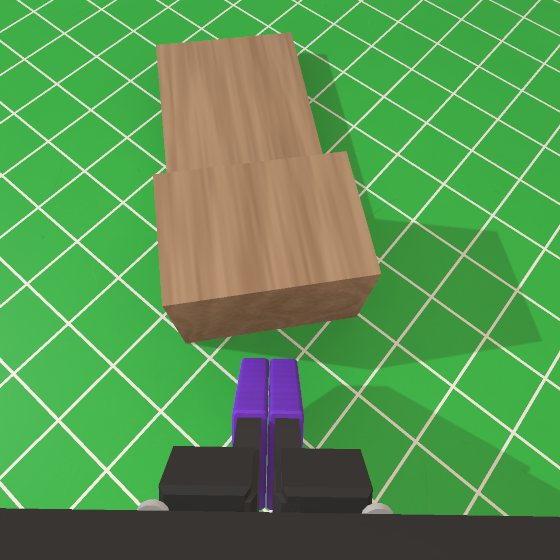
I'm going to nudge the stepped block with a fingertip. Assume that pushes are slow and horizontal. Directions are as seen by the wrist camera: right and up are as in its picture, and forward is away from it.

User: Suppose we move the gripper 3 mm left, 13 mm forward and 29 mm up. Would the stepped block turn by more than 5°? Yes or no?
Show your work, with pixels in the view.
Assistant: The push goes from (268, 398) to (259, 294).
In the view, it goes mostly up.
The center of mass is at (252, 198).
The push's line passes through the center of mass.
Pushing up, through the center of mass, slides it with almost no turn.
Answer: No
